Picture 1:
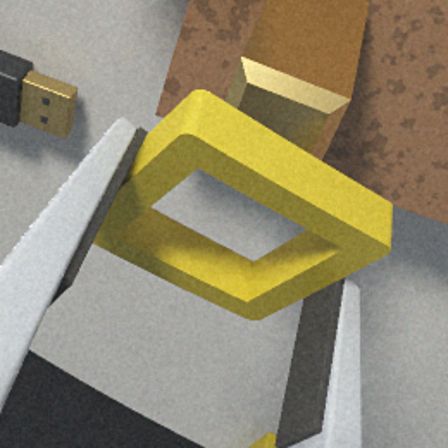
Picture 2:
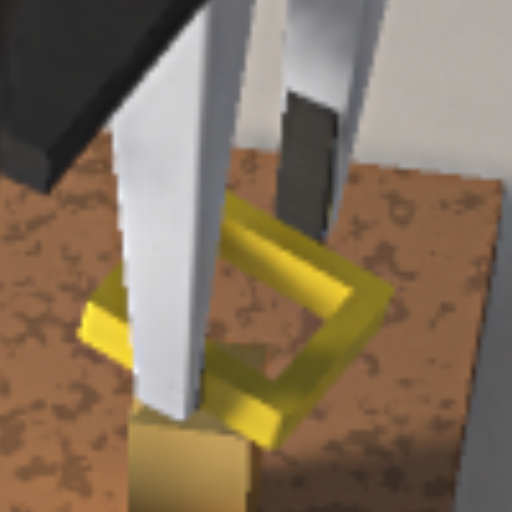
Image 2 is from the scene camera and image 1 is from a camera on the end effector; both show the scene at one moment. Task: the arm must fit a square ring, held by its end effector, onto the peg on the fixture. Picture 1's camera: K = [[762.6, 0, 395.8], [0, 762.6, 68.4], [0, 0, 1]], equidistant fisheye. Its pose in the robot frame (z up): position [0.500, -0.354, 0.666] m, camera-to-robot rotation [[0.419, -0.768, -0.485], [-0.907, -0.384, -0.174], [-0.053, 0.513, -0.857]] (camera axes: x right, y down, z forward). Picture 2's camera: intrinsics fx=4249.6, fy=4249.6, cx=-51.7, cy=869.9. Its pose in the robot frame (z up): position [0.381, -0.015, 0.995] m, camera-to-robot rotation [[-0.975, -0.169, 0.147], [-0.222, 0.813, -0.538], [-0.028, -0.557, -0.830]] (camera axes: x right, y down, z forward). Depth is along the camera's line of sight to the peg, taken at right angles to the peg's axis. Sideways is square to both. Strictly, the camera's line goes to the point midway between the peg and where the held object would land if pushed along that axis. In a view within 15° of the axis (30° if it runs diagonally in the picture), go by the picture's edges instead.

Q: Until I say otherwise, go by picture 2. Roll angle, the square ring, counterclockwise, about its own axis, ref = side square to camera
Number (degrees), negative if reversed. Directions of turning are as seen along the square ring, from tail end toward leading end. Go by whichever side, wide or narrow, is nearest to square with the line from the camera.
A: -16
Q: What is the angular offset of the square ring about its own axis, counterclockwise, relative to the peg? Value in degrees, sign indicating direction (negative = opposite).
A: -21
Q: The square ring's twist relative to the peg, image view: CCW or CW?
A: CW
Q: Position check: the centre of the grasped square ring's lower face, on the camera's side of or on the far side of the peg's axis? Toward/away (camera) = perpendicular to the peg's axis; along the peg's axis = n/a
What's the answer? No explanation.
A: camera's side
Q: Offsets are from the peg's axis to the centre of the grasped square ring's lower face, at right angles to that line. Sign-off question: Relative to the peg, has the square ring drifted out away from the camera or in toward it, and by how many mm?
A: In toward the camera, 2.5 mm
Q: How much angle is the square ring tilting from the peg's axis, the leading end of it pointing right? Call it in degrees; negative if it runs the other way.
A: -12
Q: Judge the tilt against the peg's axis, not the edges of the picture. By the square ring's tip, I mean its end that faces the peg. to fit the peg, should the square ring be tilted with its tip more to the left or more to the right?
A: right
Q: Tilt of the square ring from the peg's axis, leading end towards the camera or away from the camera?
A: towards
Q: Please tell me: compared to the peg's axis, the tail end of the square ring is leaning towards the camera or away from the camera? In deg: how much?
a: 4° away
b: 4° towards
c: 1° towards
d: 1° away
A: a
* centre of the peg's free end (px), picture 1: (275, 130)
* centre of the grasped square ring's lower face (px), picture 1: (234, 200)
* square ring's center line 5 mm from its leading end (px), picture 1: (227, 233)
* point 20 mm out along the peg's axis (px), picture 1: (243, 233)
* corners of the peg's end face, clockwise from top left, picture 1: (247, 82), (329, 114), (301, 175), (223, 146)
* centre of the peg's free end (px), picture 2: (199, 373)
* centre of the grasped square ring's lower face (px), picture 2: (230, 331)
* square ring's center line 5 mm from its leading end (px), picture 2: (240, 303)
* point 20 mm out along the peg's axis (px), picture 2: (202, 266)
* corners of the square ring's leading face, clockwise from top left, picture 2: (188, 212), (384, 325), (274, 455), (73, 337)
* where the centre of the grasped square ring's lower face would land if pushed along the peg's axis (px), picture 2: (228, 389)
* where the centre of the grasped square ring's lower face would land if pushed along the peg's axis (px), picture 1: (252, 147)
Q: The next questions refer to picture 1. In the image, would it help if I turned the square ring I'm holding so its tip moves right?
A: Yes
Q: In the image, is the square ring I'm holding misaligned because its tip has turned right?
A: No
